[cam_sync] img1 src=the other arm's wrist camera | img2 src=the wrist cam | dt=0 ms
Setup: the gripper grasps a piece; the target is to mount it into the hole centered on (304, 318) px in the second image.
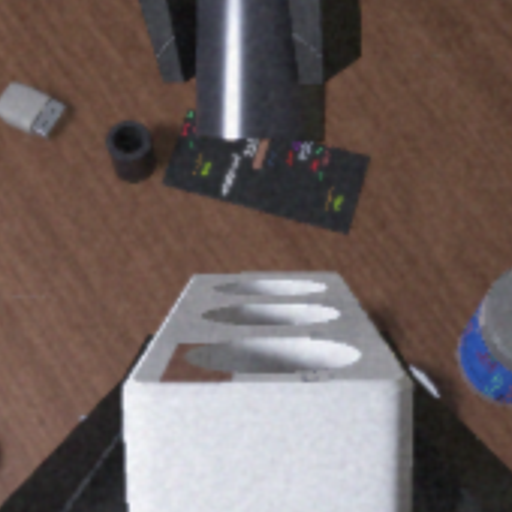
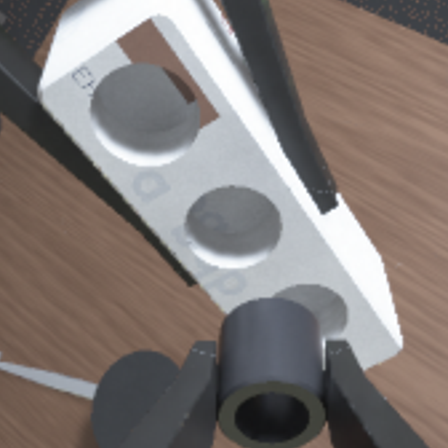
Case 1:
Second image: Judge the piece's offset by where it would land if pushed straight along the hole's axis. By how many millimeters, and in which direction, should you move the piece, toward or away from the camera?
21.8 mm away from the camera
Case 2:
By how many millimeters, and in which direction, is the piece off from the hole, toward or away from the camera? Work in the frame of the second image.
21.8 mm toward the camera
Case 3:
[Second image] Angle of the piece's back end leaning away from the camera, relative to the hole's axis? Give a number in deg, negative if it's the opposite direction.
0
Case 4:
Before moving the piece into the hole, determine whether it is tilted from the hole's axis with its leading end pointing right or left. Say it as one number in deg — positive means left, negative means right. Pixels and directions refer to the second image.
-3
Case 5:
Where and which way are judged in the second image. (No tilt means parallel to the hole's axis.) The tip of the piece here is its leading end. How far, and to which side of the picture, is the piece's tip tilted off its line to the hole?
3° to the right
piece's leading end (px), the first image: [260, 139]
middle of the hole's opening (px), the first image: [269, 287]
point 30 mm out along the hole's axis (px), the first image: [267, 142]
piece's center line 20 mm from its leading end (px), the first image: [263, 22]
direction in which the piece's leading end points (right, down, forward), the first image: [-0.03, 0.97, 0.22]
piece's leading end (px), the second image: [270, 336]
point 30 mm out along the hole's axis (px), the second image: [315, 398]
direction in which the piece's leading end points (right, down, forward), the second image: [-0.03, -0.69, 0.72]
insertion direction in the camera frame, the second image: [-0.07, -0.68, 0.73]
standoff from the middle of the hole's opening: 30.0 mm
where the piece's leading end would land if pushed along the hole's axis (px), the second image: [263, 258]
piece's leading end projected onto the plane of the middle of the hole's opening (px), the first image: [262, 304]
